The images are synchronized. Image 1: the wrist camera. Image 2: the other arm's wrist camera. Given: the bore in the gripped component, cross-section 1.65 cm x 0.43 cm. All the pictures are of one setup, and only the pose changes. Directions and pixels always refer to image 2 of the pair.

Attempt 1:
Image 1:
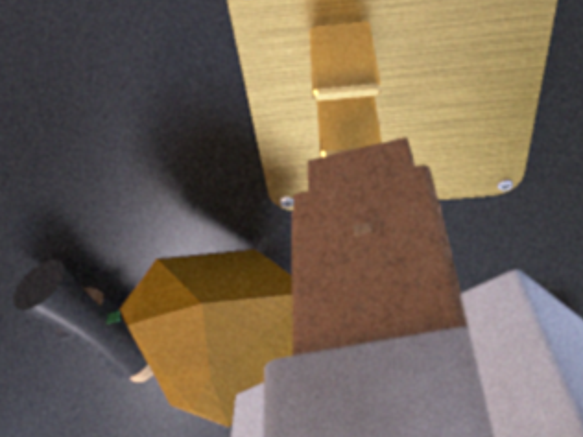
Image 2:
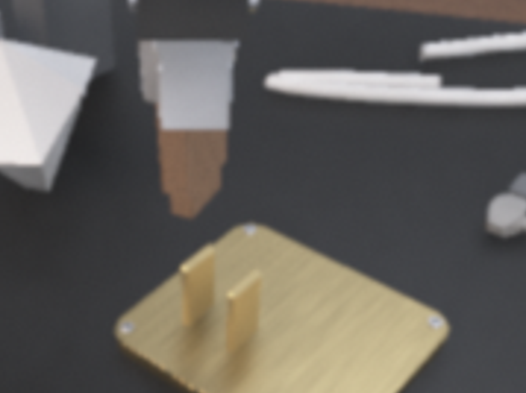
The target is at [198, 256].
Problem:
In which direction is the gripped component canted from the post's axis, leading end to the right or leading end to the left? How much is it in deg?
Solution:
2° right
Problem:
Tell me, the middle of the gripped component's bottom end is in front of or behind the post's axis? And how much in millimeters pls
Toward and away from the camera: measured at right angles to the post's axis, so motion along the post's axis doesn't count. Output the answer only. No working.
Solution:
1.8 mm behind
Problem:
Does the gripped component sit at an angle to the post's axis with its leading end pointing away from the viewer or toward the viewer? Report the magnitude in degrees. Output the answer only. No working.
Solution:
2° toward
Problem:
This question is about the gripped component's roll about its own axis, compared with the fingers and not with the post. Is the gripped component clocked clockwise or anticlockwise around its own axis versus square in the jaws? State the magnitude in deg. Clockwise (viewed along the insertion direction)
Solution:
26° clockwise
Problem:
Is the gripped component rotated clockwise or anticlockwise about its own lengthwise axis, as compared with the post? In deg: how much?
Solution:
12° anticlockwise
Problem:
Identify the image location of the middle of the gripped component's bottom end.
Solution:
[196, 199]

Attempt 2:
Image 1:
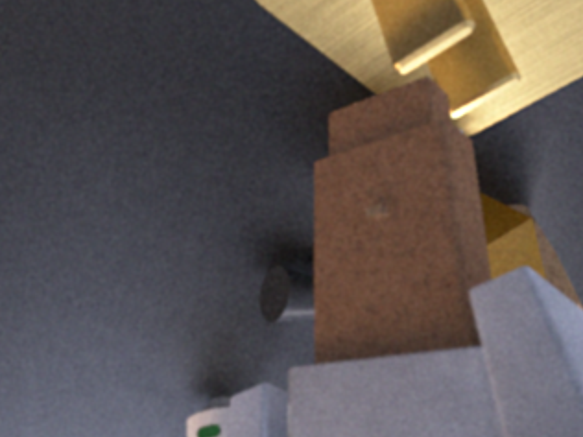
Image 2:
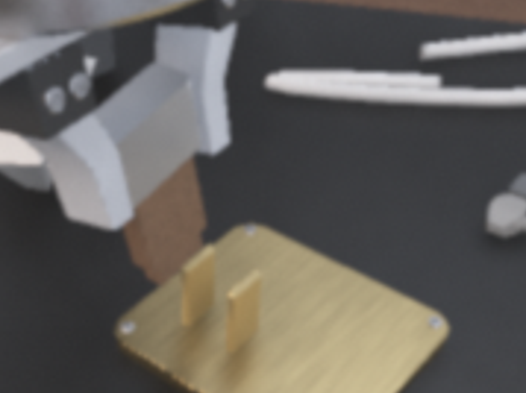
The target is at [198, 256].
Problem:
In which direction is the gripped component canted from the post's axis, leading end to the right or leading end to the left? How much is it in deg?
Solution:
8° right
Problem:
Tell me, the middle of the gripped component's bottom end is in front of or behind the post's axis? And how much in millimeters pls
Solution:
8.0 mm in front
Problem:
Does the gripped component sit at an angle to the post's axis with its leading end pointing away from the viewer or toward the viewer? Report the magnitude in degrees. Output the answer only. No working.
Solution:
9° away
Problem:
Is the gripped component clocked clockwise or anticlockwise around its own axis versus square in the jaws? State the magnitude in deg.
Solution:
4° clockwise
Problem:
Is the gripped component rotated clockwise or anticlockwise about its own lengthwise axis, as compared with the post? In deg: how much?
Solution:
1° clockwise
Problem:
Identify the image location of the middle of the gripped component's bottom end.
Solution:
[175, 262]

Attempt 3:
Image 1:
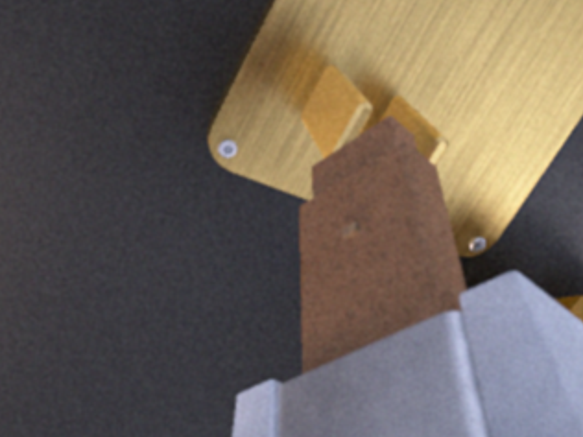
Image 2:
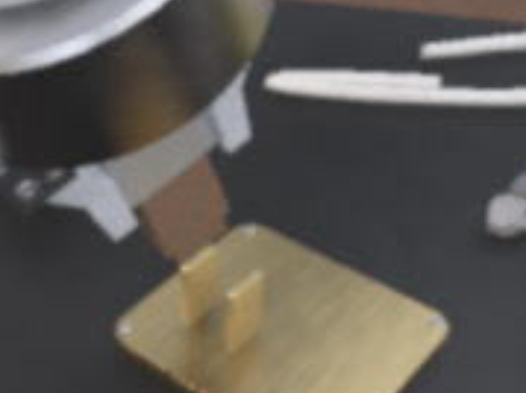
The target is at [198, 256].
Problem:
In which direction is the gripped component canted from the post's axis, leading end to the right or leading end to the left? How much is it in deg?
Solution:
15° right
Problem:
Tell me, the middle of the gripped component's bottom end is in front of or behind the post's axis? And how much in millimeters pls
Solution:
0.2 mm behind
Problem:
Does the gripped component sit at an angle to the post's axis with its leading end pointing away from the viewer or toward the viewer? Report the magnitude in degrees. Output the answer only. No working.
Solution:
18° away
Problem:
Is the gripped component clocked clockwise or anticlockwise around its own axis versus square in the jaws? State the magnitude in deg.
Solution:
0°
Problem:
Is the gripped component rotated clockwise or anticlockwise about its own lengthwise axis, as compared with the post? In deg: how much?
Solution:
16° clockwise
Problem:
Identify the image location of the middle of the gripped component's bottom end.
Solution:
[198, 240]

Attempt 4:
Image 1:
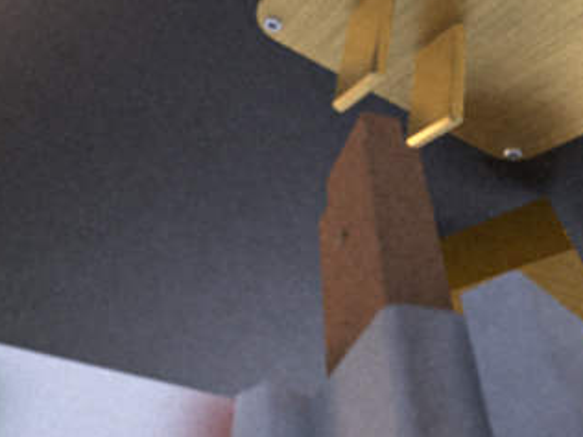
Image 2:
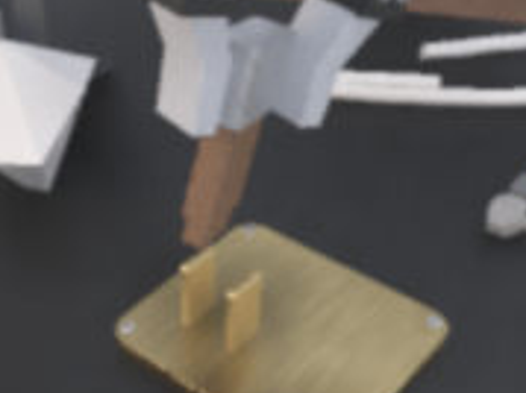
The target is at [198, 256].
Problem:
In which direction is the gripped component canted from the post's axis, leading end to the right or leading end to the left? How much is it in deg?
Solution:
13° left
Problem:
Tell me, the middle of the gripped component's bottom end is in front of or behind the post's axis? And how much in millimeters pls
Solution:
2.3 mm in front
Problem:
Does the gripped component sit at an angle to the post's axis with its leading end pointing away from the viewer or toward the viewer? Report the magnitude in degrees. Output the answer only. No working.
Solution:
11° toward
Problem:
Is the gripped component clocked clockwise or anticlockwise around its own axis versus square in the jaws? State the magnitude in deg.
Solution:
29° anticlockwise
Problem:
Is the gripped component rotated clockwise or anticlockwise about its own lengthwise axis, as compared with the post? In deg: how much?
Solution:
14° anticlockwise
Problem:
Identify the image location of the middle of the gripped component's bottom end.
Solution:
[204, 234]
